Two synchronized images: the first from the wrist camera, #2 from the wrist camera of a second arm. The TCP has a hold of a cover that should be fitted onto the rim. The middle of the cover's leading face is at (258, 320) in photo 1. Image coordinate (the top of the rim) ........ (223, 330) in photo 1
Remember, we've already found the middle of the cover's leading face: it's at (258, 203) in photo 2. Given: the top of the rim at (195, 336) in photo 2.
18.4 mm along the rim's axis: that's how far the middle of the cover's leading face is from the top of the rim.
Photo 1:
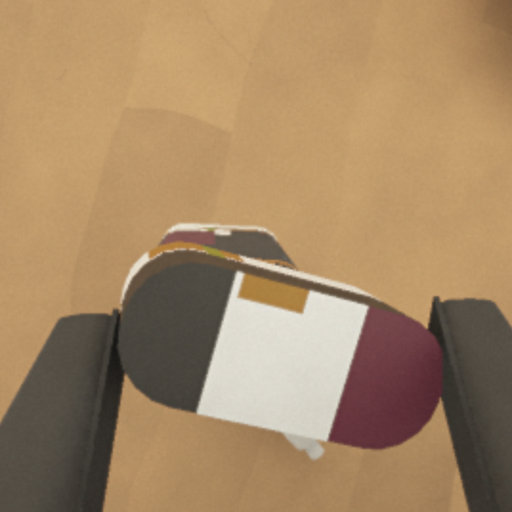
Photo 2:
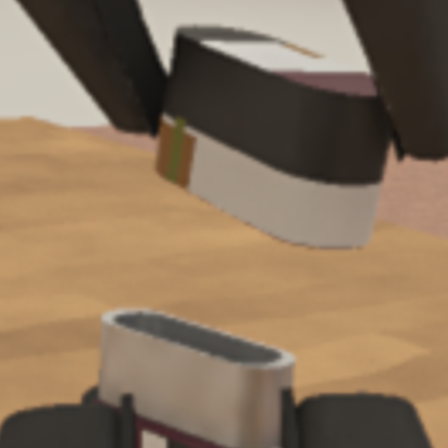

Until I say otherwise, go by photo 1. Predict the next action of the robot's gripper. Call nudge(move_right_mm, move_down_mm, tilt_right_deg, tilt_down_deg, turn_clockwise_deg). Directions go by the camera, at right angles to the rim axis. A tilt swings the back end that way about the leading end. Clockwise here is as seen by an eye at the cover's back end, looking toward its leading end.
nudge(-4.7, 5.7, -7, 0, -13)
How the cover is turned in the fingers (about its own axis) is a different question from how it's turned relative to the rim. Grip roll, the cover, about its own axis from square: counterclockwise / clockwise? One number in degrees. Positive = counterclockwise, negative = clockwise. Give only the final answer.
-18.8
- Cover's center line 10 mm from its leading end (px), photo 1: (273, 339)
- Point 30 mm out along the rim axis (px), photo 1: (224, 389)
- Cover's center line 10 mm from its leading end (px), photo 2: (271, 129)
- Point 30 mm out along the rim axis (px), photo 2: (210, 113)
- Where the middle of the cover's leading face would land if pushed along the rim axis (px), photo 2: (247, 336)
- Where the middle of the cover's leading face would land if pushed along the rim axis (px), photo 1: (252, 295)
